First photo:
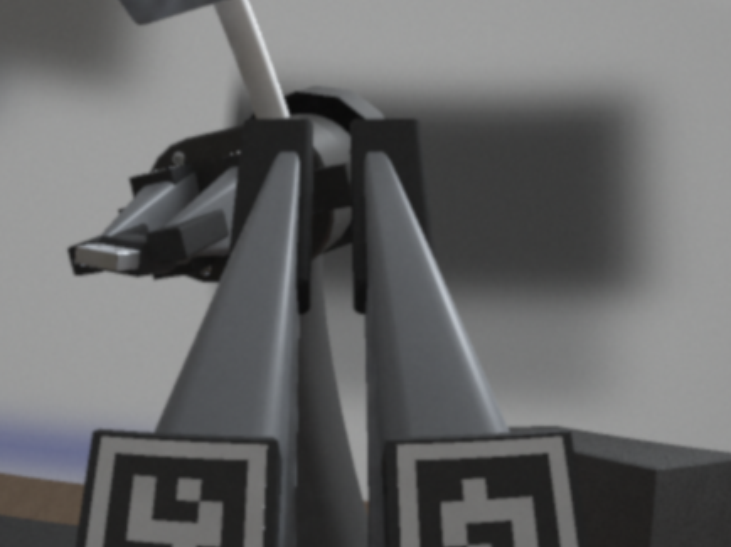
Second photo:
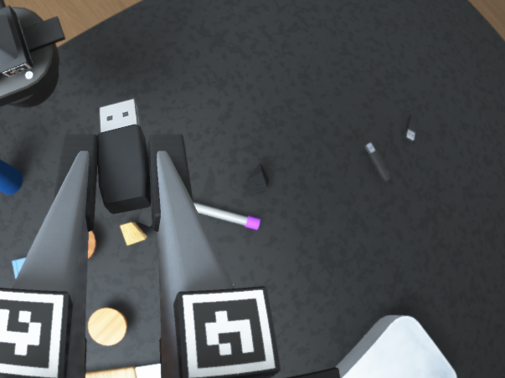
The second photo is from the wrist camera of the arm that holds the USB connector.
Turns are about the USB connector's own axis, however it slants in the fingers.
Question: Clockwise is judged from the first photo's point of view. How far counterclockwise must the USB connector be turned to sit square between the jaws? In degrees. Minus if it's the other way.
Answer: 17
